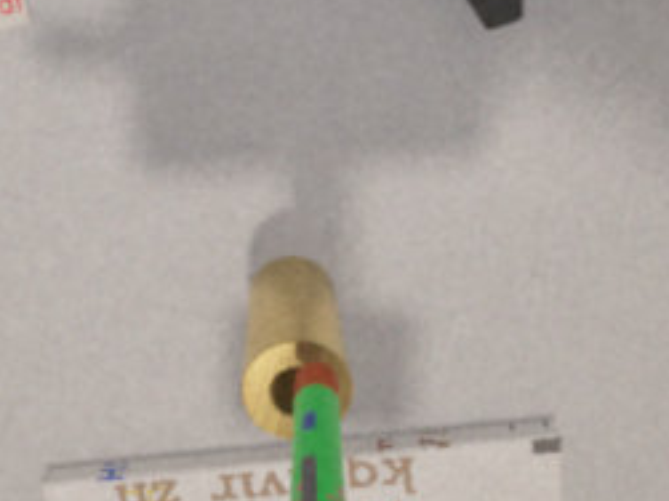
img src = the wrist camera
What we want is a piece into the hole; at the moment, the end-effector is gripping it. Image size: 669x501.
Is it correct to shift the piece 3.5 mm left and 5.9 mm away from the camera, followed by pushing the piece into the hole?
Not yet. Swing the piece's back end 2° right and 3° away from the camera, pivoting on its leading end. Then make that move, and slide it straight in.
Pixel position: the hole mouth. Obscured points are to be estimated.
(296, 392)
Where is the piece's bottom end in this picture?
(316, 379)
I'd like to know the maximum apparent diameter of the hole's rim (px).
53
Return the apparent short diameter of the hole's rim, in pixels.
47
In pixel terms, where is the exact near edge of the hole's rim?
(295, 368)
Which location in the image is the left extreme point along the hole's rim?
(270, 393)
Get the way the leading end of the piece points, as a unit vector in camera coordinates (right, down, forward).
[0.07, -0.26, 0.96]
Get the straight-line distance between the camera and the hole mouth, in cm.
15.7 cm
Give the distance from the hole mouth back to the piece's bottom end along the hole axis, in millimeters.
7.2
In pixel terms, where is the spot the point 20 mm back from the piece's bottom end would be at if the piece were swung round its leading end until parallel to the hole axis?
(322, 442)
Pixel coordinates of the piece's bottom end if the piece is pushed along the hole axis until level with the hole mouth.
(314, 360)
